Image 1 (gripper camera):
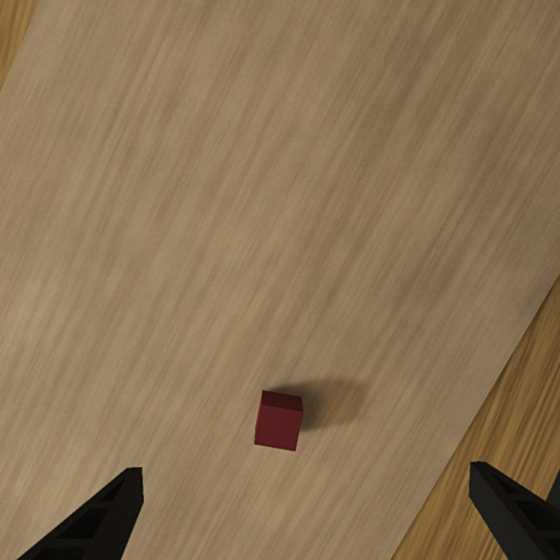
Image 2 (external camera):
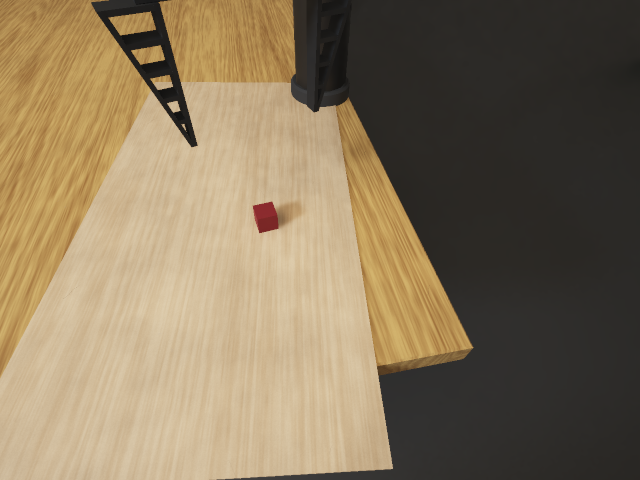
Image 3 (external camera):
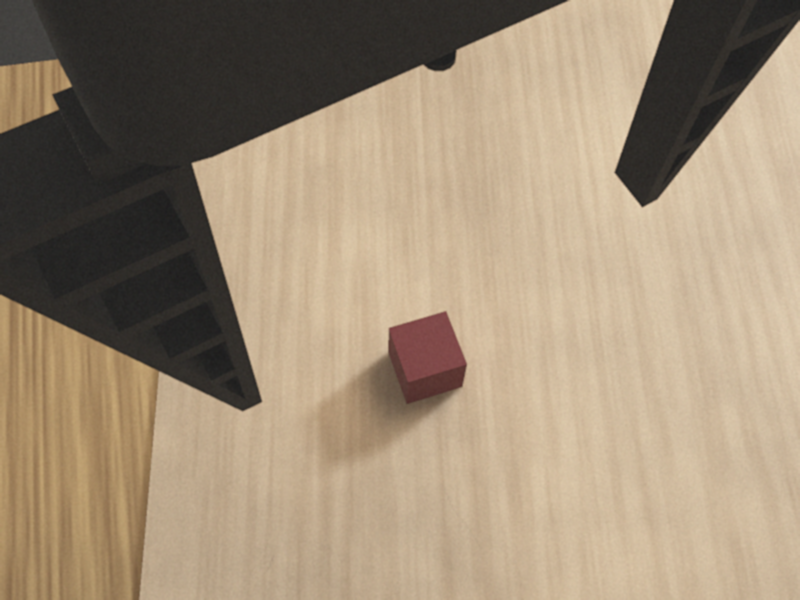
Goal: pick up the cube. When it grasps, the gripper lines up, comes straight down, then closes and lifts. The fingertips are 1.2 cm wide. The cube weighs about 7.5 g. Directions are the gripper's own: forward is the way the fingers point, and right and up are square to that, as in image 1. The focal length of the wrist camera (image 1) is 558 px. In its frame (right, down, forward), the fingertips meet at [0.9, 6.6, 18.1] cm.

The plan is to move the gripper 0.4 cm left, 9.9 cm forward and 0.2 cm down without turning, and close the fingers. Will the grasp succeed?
No.

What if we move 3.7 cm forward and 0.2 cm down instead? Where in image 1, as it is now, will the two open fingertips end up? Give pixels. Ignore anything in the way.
[165, 440] and [436, 436]

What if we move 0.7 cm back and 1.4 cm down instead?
[140, 537] and [474, 531]

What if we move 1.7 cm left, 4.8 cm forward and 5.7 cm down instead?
[135, 553] and [385, 548]

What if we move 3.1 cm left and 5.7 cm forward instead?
[101, 416] and [350, 412]
